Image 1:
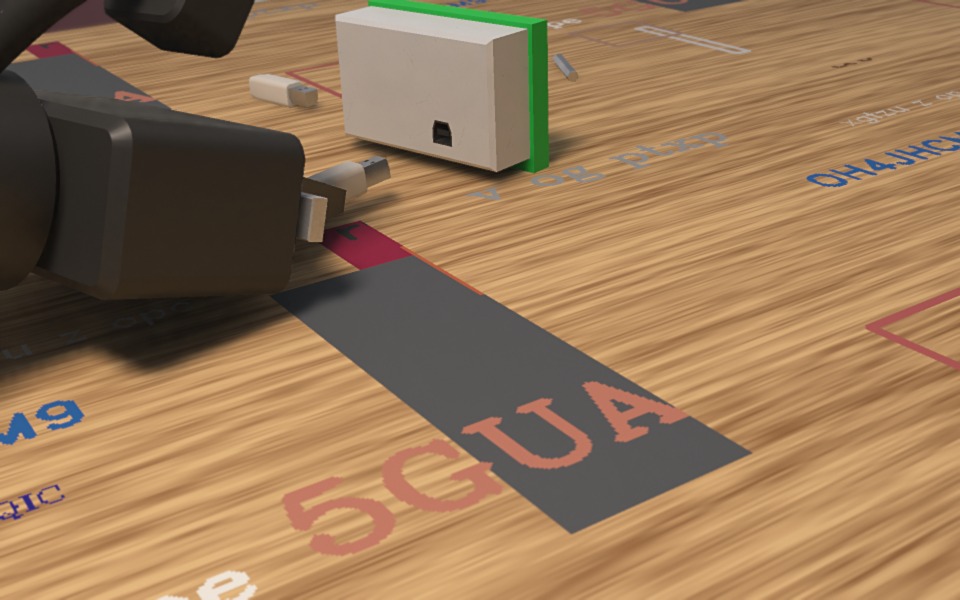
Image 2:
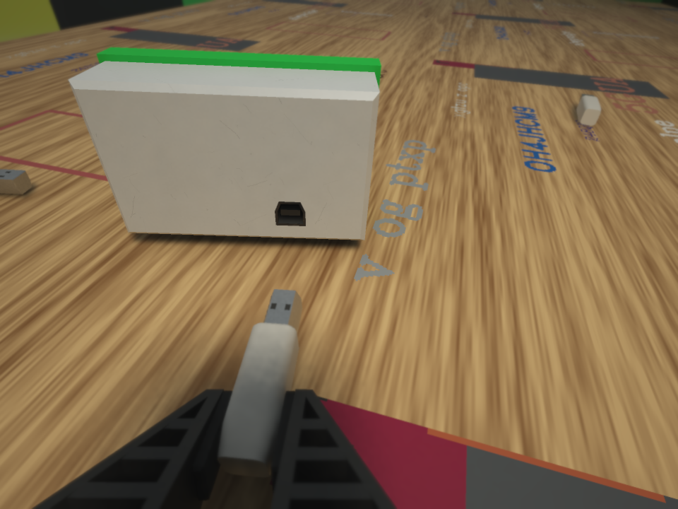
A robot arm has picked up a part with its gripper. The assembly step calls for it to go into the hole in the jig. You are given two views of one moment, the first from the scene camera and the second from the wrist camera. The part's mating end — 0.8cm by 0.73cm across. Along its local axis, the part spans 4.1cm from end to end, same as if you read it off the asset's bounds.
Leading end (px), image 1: [382, 166]
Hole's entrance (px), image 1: [442, 133]
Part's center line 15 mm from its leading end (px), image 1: [351, 179]
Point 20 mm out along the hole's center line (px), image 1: [405, 146]
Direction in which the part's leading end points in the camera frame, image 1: [0.71, -0.39, 0.59]
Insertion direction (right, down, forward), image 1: [0.65, -0.34, 0.68]
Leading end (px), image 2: [286, 298]
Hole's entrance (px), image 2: [290, 214]
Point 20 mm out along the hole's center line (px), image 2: [283, 252]
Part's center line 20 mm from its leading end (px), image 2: [269, 367]
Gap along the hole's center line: 34.9 mm
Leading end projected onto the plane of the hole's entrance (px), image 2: [298, 222]
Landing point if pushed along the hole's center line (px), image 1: [447, 142]
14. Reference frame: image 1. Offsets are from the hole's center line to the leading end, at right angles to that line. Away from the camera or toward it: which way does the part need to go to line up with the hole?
away
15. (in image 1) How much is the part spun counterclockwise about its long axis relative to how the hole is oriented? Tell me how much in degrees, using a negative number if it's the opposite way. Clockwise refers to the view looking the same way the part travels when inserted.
2.2
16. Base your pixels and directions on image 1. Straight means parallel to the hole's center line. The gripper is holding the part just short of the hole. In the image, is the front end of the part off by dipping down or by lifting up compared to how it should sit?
up
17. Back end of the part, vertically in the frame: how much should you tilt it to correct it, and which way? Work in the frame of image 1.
2.0°, up
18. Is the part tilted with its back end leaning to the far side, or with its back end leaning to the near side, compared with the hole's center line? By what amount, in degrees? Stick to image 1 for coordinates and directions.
6.4° to the far side
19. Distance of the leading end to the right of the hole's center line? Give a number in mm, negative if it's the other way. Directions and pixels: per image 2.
3.0
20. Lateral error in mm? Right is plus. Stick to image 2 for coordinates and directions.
3.0 mm
